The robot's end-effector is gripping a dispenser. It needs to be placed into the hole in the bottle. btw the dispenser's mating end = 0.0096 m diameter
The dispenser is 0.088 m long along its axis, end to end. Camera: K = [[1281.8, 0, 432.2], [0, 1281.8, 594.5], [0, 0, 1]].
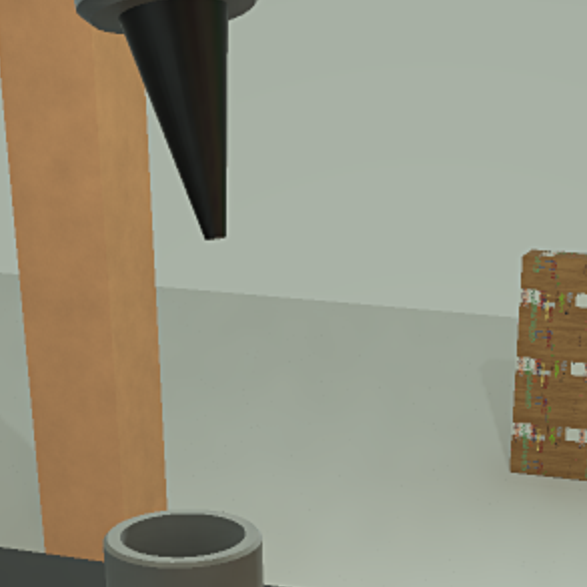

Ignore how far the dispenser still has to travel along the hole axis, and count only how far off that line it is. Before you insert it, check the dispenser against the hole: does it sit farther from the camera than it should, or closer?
Farther

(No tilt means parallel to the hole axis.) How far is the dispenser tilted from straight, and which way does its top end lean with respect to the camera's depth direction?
13 degrees, top end away from the camera

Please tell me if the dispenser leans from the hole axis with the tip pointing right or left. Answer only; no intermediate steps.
right

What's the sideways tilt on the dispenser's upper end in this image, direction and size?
Left, 9°
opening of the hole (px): [183, 534]
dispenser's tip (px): [215, 238]
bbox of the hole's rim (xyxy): [120, 513, 245, 557]
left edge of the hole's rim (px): [120, 536]
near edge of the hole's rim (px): [183, 557]
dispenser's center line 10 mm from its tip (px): [194, 123]
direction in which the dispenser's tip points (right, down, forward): [0.16, 0.97, 0.21]
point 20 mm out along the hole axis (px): [173, 328]
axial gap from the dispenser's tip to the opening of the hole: 27.6 mm
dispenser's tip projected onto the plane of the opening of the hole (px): [225, 524]
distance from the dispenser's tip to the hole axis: 4.8 mm
